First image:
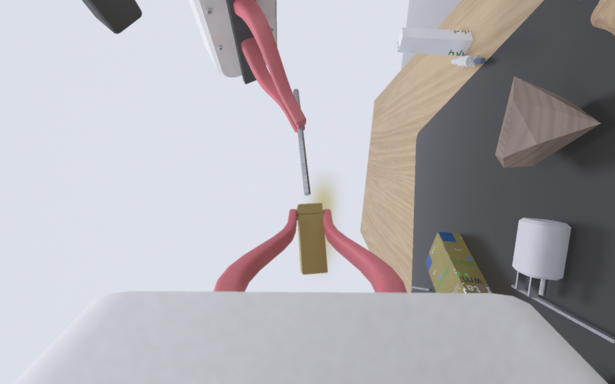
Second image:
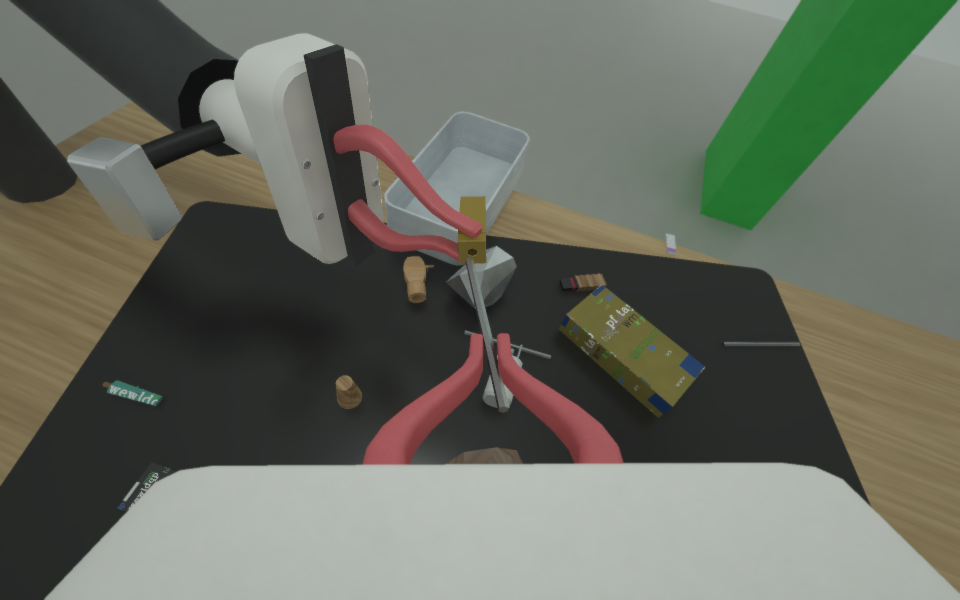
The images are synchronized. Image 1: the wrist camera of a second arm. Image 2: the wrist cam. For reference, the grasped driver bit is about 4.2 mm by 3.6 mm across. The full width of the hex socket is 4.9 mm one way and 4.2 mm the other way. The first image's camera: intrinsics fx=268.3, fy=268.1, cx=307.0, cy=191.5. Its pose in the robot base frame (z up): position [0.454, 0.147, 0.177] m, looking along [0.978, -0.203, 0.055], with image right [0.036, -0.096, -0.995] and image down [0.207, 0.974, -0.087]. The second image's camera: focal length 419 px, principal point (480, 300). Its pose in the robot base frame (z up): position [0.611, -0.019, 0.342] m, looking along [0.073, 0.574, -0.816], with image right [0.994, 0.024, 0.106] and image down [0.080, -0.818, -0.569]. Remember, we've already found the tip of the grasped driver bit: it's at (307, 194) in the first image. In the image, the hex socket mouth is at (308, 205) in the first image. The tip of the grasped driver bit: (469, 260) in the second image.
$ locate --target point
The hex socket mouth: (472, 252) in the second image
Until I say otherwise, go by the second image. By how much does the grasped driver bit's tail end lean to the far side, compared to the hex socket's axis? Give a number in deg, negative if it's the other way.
-2

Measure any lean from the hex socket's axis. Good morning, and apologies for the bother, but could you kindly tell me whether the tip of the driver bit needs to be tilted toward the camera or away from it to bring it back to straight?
Toward

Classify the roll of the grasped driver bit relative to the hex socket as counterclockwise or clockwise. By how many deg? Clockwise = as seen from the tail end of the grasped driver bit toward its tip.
Unclear from this view: probably between 20 deg clockwise and 16 deg counterclockwise. I'd look again from closer, or from another side.

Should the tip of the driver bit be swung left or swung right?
It should be swung right.
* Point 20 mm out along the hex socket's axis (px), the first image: (306, 174)
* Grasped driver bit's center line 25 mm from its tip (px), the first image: (303, 159)
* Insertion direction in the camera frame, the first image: [0.07, 0.98, -0.21]
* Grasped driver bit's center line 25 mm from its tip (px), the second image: (477, 295)
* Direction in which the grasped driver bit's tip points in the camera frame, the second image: [-0.16, -0.69, 0.71]
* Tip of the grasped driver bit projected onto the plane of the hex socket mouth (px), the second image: (469, 251)
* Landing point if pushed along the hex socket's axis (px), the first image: (308, 205)

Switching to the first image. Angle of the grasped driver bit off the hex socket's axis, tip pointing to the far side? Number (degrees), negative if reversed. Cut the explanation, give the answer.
-10

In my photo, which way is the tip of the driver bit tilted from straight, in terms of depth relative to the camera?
Toward the camera
